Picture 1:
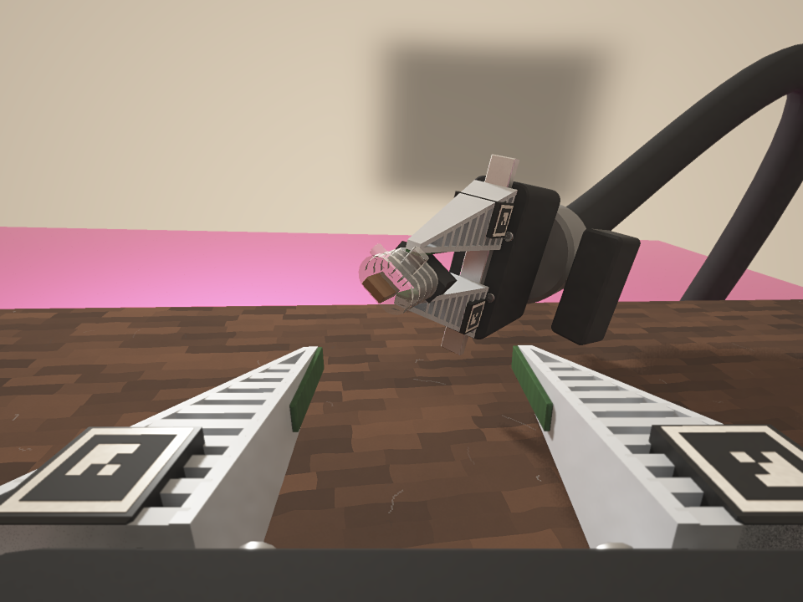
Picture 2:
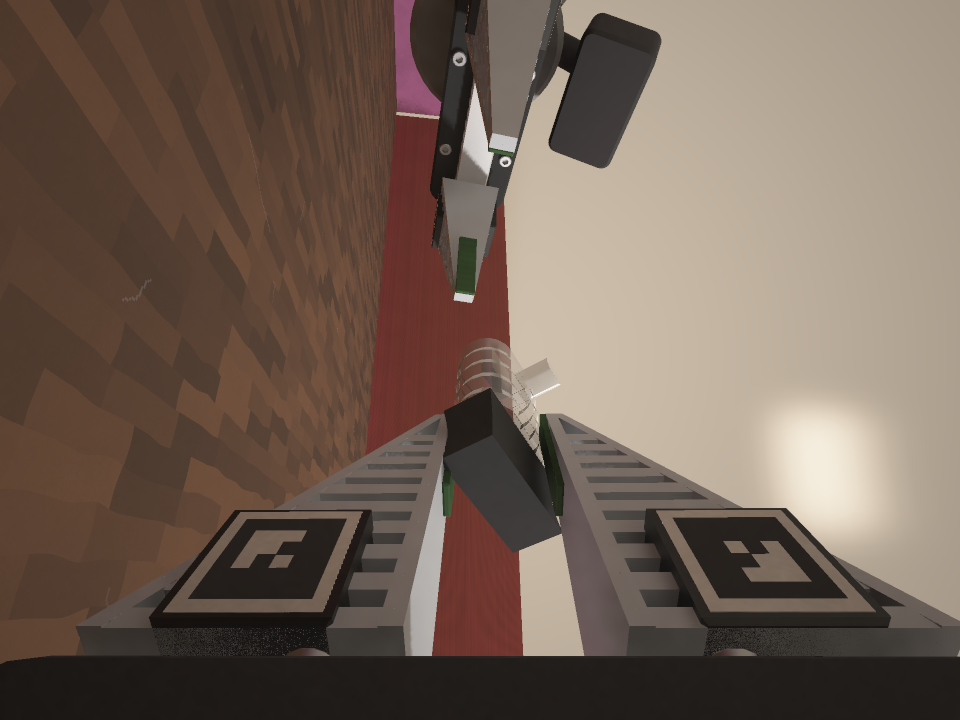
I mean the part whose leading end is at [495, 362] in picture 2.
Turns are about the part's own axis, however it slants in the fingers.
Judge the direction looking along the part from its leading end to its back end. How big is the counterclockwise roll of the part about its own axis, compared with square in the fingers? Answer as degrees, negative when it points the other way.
-30

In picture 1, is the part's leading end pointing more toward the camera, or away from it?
Toward

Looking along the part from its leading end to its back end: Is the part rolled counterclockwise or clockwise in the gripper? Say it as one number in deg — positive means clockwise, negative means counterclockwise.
30

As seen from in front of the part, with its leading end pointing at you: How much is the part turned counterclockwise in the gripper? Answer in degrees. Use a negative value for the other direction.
-30

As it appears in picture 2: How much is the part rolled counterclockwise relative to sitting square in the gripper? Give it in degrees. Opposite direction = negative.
30
